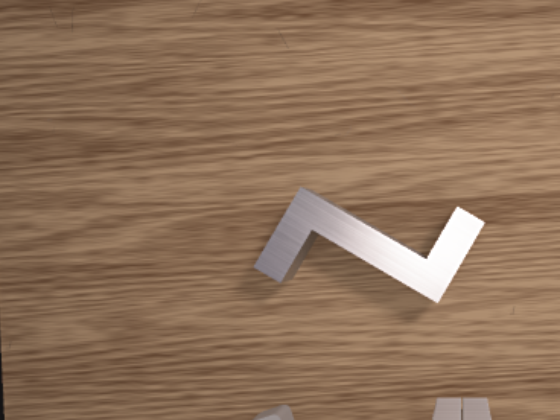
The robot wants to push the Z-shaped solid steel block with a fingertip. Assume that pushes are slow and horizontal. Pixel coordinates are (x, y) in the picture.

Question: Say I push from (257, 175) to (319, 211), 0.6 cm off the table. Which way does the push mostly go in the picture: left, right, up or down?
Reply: right

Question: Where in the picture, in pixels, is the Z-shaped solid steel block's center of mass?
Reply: (372, 244)

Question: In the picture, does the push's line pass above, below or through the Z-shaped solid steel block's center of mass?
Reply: Through it

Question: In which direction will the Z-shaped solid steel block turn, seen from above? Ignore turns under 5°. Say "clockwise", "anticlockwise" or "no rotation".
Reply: no rotation
